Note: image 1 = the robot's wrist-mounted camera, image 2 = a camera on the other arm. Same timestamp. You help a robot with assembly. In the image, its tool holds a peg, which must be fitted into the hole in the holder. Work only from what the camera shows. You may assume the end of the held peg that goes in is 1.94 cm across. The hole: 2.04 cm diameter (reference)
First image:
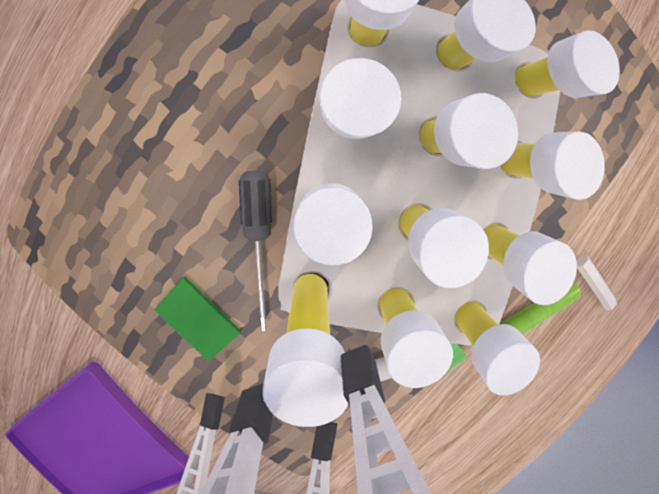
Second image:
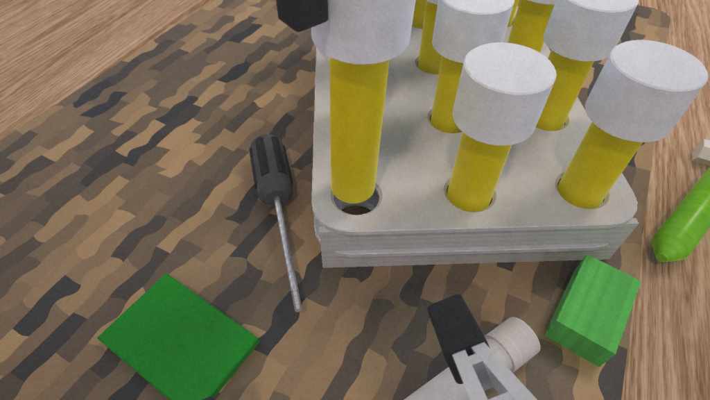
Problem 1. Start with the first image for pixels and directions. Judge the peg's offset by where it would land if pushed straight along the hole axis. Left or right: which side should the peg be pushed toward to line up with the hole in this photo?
right
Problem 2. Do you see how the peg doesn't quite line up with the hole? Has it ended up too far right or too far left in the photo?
It's ended up too far left.
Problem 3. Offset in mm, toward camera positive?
1.5 mm
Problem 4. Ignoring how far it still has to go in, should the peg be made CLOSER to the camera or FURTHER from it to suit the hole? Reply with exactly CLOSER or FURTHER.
FURTHER
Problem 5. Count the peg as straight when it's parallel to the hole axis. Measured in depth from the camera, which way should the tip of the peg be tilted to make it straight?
Away from the camera
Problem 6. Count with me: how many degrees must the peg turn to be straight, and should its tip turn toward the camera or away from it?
2 degrees, away from the camera.
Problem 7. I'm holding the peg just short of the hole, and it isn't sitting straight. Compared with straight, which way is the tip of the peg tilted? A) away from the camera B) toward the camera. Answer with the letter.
B
